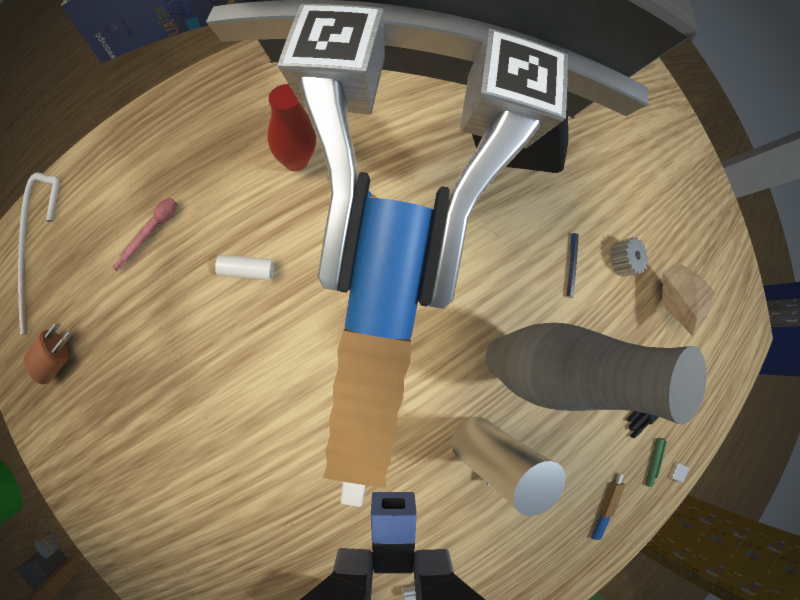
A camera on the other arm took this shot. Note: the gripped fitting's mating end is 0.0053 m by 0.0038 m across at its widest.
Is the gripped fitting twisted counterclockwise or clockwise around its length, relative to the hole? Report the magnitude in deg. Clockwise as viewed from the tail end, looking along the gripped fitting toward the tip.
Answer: 0.0°
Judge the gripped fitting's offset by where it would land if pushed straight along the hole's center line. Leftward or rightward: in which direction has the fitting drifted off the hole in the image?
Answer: Leftward
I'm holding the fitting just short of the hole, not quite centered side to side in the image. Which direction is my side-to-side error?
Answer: Leftward.
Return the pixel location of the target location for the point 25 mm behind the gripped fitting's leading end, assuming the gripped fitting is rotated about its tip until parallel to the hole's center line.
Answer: (346,411)
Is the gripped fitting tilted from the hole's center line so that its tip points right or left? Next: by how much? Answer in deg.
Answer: 8.8° left
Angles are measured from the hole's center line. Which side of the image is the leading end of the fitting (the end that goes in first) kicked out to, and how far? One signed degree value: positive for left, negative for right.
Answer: 8.8°
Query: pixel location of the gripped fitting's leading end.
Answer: (351,500)
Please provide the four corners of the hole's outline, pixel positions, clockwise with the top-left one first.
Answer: (381,498), (404,498), (405,508), (381,508)
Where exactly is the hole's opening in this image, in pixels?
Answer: (393,503)
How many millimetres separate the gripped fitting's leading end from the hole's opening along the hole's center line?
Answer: 0.5 mm
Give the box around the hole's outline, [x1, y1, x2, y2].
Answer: [381, 498, 405, 508]
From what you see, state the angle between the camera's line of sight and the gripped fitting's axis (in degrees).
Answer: 48.8
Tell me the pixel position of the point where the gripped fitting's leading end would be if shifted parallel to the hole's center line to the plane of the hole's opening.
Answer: (351,502)
